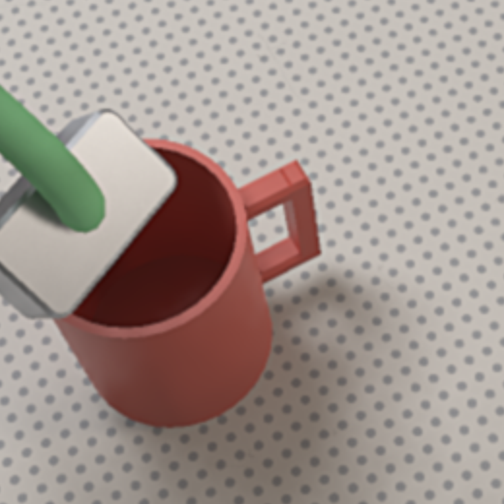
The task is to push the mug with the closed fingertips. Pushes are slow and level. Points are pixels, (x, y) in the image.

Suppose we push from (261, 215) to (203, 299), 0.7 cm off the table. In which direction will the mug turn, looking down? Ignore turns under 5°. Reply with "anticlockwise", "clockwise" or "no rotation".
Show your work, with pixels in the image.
In the image, it goes mostly down.
The center of mass is at (174, 290). Projected to the push's height, it's at (187, 323).
The push's line passes through the center of mass.
Pushing down, through the center of mass, slides it with almost no turn.
Answer: no rotation
